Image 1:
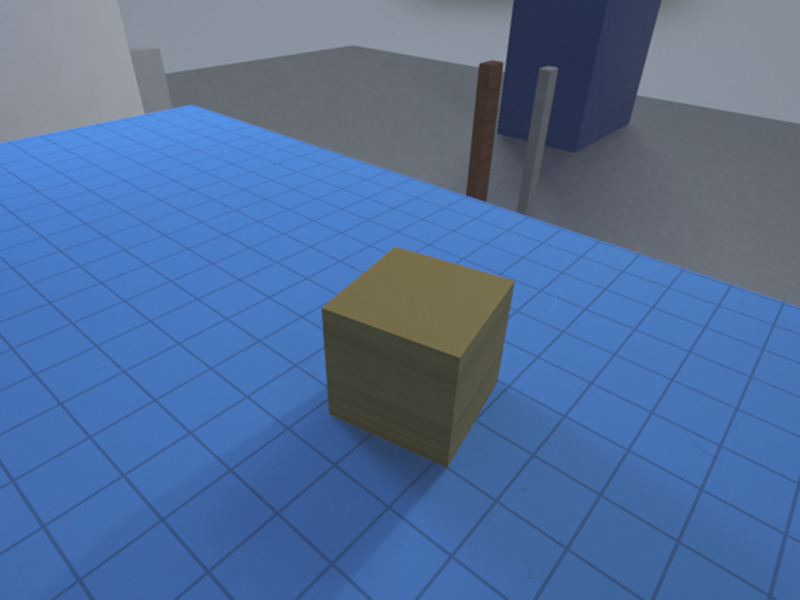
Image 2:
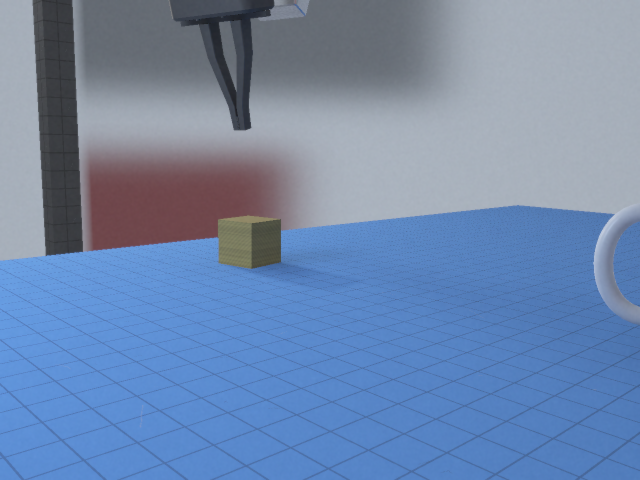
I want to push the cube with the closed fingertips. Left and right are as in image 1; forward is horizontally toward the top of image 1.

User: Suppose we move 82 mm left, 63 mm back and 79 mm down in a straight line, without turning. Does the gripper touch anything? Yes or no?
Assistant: No
